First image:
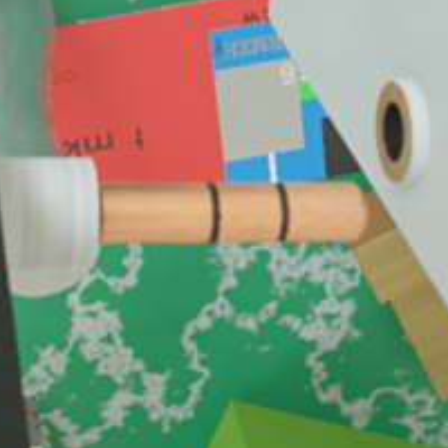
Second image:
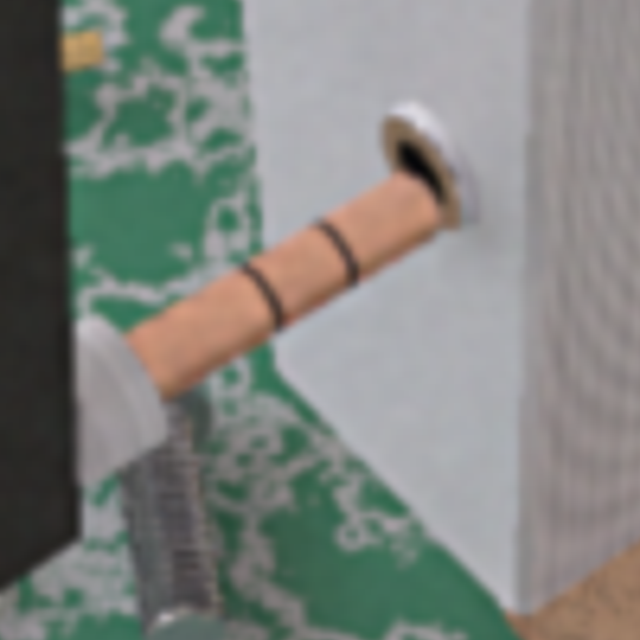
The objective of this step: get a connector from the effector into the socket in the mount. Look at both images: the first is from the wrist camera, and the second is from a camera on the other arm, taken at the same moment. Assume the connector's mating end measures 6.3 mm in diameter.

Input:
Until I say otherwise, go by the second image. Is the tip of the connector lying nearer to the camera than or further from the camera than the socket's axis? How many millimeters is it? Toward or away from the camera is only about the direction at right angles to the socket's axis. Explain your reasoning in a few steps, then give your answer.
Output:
The second image: tip at (423, 201), socket at (420, 173)
The first image: tip at (360, 211), socket at (393, 131)
Let g be the gap along the axis, d the offset away from the second image's camera, and s the offset downward in the second image
s ≈ 2.1 mm
In the second image it looks 1.0 mm out along the axis: 0.92 g + 0.4 d = 1.0
In the first image it looks 8.6 mm across the axis (down is positive): -0.89 d + 0.45 s = 8.6
Solving: g = 4.8 mm, d = -8.6 mm
So: 8.6 mm nearer
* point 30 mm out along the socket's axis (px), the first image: (130, 133)
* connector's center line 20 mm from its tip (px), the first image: (182, 212)
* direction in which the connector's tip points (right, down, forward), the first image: [0.99, 0.02, 0.14]
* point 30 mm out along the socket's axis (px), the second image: (138, 347)
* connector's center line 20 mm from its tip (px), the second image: (228, 318)
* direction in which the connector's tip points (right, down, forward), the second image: [0.81, -0.51, 0.29]
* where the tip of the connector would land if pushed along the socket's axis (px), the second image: (468, 173)
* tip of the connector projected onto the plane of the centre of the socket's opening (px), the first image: (403, 210)
